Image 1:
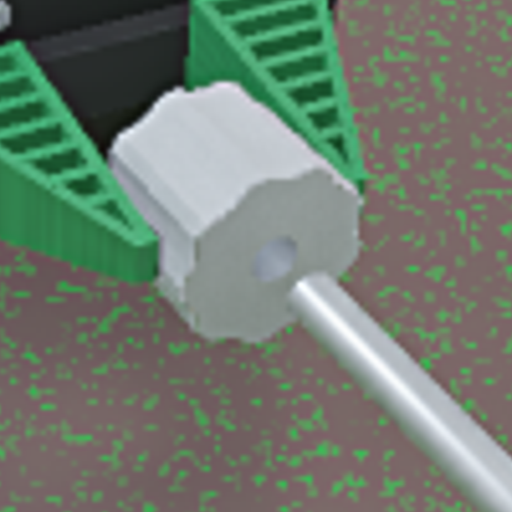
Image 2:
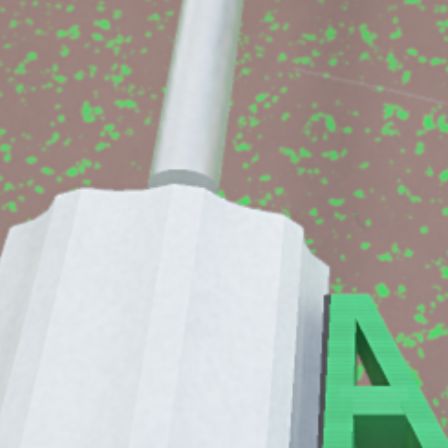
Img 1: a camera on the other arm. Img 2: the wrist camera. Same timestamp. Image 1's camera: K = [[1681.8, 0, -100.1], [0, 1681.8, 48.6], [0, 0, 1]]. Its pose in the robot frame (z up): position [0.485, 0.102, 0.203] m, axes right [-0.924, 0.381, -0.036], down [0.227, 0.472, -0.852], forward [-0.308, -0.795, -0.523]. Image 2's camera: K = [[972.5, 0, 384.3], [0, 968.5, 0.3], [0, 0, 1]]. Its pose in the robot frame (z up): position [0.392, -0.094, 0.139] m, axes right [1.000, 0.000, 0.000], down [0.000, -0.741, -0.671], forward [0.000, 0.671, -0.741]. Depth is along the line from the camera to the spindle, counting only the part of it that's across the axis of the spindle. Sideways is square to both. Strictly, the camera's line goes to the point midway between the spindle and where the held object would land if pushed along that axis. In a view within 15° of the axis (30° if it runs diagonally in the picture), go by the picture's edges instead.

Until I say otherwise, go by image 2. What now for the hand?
It's lined up and straight, so guide it straight on.
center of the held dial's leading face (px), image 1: (274, 259)
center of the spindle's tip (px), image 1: (309, 294)
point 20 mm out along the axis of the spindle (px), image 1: (230, 213)
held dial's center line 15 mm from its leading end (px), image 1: (217, 200)
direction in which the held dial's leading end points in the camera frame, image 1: [0.38, 0.47, -0.80]
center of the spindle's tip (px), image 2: (183, 187)
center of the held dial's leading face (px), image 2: (170, 264)
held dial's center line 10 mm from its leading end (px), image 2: (154, 368)
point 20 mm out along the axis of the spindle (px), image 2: (151, 386)
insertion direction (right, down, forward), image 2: [0.00, -0.74, 0.67]
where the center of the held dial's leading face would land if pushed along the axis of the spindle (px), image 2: (183, 187)
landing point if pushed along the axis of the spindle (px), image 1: (309, 294)
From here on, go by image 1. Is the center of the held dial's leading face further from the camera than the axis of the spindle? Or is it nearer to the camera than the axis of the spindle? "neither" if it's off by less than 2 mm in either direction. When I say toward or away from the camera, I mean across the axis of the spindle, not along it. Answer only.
neither
